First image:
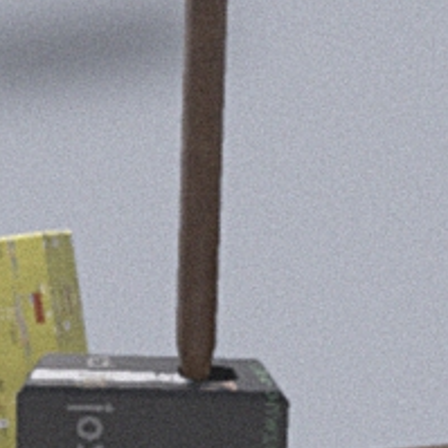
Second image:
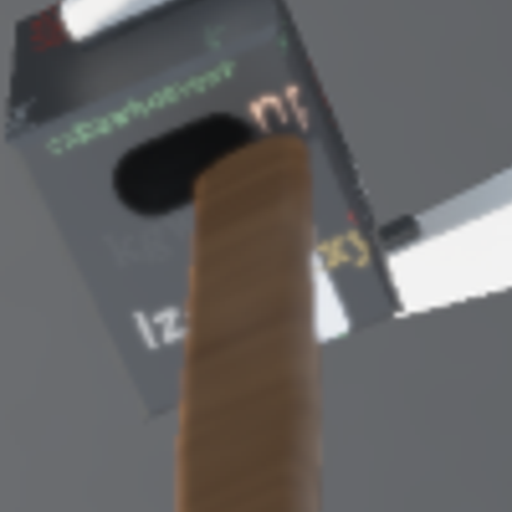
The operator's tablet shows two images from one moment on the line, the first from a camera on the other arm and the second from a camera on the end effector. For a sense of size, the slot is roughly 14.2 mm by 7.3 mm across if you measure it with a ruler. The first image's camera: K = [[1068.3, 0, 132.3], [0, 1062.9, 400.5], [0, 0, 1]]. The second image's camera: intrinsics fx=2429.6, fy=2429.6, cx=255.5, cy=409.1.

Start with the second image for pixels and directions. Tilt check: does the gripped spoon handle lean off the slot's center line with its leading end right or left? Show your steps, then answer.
Leading end at (253, 158)
50 mm back along its center line: (250, 383)
If it were straight, that would be at (297, 362)
The difference has a component of 49.8 px left
At about 13.54 px/mm, that's 49.8 / 13.54 = 3.7 mm
Its tail end leans asin(3.7 / 50) = 4° that way, so its leading end points right
=> right

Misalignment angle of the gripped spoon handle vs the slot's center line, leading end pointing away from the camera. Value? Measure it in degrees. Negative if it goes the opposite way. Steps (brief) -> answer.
If it were straight, the gripped spoon handle would be seen about 18° from end-on
It's seen about 19° from end-on
Its tail end leans 19 - 18 = 1° away from the camera, so its leading end points toward the camera
=> -1

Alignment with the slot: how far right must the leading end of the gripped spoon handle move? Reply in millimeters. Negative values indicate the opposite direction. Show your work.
Leading end at (253, 158), slot at (185, 165)
Gap along the axis ≈ 0.4 mm
Pushed straight in, it lands at (253, 157)
Its miss has a component of 67.8 px right
Scale that way ≈ 10.78 px/mm
Offset = 67.8 / 10.78 = 6.3 mm
=> -6.3

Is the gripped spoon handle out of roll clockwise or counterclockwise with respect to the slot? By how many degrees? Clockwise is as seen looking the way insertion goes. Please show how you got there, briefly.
Across its leading end, its midline runs from (222, 173) to (285, 143)
Matched to the slot, that would run from (221, 171) to (286, 145)
So it's rolled about 4° counterclockwise
=> counterclockwise, 4°

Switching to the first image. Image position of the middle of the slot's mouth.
(207, 372)

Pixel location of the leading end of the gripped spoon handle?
(194, 376)

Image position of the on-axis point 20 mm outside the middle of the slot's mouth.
(213, 211)

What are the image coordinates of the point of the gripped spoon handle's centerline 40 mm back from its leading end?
(204, 34)

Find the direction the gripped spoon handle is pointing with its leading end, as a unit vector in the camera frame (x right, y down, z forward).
[-0.02, 0.99, 0.11]

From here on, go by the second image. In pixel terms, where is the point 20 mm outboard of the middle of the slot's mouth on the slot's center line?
(194, 236)

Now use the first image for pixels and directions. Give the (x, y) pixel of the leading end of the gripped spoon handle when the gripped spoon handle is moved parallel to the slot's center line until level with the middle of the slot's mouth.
(194, 380)

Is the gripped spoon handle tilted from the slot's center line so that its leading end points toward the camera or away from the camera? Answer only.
toward
